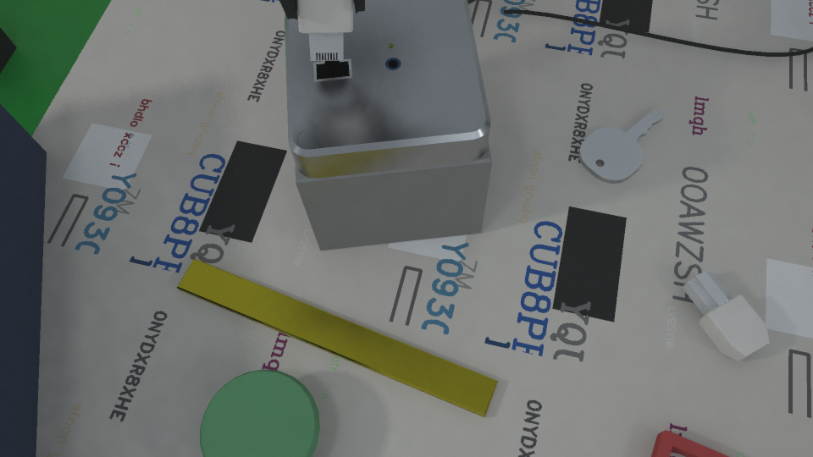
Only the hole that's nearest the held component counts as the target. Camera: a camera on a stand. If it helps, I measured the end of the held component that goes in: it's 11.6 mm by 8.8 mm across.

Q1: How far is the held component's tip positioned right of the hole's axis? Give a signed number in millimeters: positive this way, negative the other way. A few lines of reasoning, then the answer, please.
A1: Leading end at (326, 54), hole at (332, 70)
Gap along the axis ≈ 7.8 mm
Pushed straight in, it lands at (329, 68)
Its miss has a component of 2.8 px left
Scale that way ≈ 2.73 px/mm
Offset = 2.8 / 2.73 = 1.0 mm
=> -1.0
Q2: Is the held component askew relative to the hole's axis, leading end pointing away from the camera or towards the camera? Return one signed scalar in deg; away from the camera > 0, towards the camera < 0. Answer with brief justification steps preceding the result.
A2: Leading end at (326, 54)
20 mm back along its center line: (325, 10)
If it were straight, that would be at (317, 13)
The difference has a component of 2.3 px away from the camera
At about 2.26 px/mm, that's 2.3 / 2.26 = 1.0 mm
Its tail end leans asin(1.0 / 20) = 3° that way, so its leading end points towards the camera
=> -3
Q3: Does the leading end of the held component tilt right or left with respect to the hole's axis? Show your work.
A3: Leading end at (326, 54)
20 mm back along its center line: (325, 10)
If it were straight, that would be at (317, 13)
The difference has a component of 7.7 px right
At about 3.03 px/mm, that's 7.7 / 3.03 = 2.5 mm
Its tail end leans asin(2.5 / 20) = 7° that way, so its leading end points left
=> Left
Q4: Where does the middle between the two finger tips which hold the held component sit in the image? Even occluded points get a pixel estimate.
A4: (325, 2)
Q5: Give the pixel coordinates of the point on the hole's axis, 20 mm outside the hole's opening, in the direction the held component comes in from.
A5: (324, 31)
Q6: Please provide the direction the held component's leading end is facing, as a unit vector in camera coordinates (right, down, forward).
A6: [-0.08, 0.51, 0.86]
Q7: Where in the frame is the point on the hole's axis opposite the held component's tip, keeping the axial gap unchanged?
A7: (329, 55)
